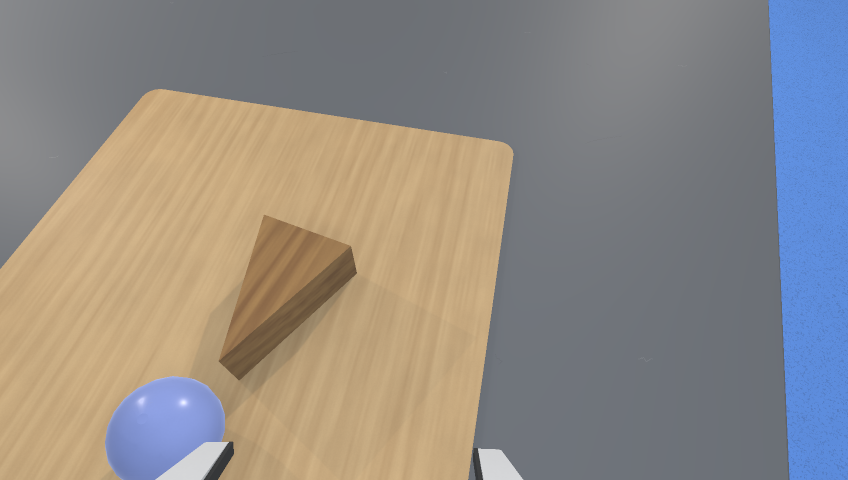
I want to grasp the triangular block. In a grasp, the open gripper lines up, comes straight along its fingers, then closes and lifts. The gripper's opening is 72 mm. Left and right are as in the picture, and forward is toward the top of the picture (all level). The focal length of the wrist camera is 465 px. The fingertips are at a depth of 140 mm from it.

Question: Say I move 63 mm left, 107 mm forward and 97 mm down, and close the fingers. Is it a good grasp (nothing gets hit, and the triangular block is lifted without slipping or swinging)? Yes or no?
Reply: Yes

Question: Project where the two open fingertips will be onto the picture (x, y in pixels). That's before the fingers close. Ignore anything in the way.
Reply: (222, 284) and (342, 287)

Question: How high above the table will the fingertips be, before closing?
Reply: 24 mm

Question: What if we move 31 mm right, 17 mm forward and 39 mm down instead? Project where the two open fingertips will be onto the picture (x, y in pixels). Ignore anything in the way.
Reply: (356, 419) and (540, 424)

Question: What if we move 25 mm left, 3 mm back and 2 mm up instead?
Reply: (145, 457) and (389, 463)

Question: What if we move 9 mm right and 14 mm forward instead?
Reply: (274, 398) and (500, 404)

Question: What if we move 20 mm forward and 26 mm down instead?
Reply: (269, 402) and (463, 407)
